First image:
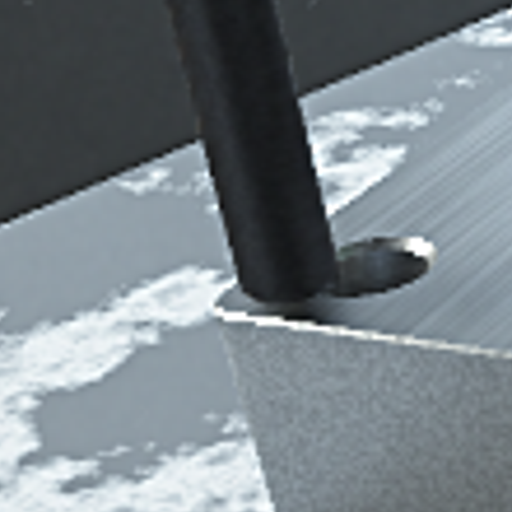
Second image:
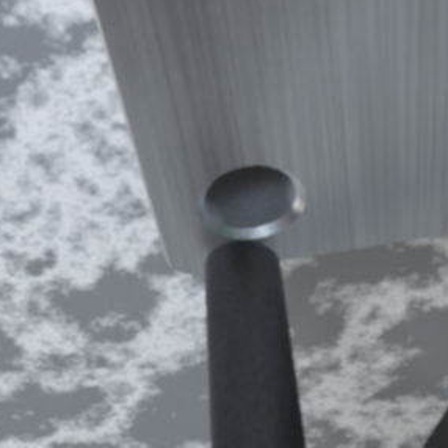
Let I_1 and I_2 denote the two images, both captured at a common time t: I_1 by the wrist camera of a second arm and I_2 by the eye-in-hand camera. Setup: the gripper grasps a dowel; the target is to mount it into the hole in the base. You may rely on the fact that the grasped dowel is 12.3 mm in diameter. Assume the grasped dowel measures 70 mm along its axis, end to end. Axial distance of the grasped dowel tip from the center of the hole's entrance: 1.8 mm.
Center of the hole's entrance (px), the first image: [371, 266]
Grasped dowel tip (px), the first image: [293, 291]
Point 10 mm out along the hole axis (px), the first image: [353, 195]
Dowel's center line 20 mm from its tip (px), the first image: [254, 136]
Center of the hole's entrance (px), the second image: [251, 203]
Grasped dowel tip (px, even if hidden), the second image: [241, 260]
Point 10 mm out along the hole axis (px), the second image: [262, 254]
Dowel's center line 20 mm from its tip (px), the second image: [250, 363]
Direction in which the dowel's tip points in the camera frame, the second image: [0.09, -0.55, 0.83]
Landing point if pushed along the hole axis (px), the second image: [239, 252]
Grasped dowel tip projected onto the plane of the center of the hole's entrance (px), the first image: [297, 304]
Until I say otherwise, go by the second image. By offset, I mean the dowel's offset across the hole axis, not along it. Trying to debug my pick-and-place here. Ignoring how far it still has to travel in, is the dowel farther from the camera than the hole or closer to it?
Farther
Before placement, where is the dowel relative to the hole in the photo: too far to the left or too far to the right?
It's too far to the left.
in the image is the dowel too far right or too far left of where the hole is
too far left
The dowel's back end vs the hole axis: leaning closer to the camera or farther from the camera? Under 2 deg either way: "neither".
Closer
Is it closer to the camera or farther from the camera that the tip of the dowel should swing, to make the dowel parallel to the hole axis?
Closer
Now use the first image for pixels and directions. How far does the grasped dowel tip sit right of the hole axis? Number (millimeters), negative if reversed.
-10
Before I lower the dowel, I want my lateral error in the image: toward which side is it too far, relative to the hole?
The left.
